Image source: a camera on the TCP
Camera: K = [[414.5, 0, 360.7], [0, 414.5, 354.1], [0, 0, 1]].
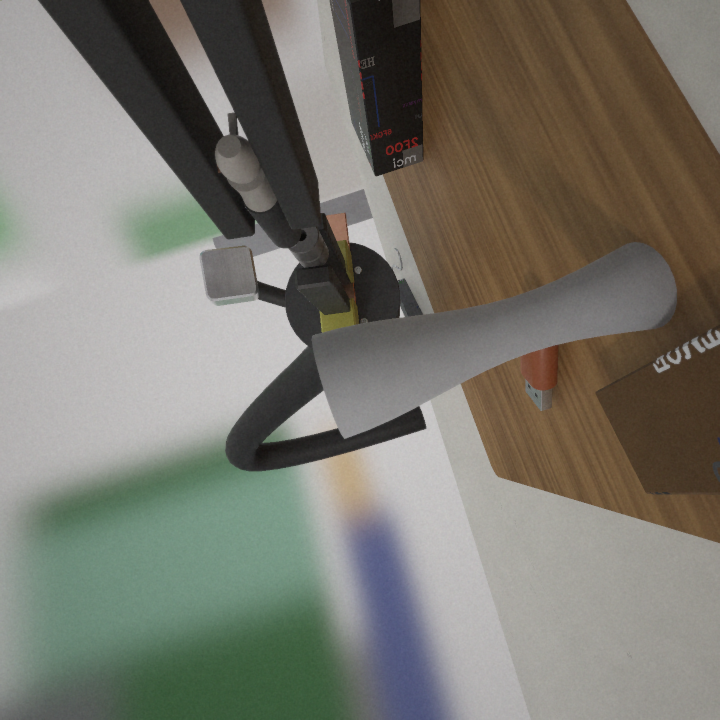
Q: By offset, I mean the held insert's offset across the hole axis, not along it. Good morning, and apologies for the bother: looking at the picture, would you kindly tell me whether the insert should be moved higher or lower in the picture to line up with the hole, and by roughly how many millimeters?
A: Higher, by 7 mm

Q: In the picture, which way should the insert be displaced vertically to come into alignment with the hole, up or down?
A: Up

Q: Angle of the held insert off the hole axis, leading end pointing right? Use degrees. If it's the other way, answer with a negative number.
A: -2

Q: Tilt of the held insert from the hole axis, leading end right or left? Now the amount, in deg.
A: Left, 2°

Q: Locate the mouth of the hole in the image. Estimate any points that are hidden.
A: (300, 235)

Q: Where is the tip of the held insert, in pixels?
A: (291, 242)

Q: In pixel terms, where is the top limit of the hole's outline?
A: (300, 230)

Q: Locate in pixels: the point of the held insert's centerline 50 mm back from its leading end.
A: (244, 169)

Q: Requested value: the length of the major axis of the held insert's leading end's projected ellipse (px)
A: 11 px

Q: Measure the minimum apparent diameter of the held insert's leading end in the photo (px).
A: 10 px

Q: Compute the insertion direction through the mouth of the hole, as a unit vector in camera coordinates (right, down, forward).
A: [0.09, 0.07, 0.99]

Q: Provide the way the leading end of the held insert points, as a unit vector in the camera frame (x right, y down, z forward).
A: [0.05, 0.06, 1.00]

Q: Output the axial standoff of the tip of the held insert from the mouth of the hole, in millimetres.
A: 11 mm

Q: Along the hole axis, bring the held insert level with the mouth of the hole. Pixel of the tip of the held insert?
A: (299, 252)

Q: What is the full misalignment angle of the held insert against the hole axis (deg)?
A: 2°
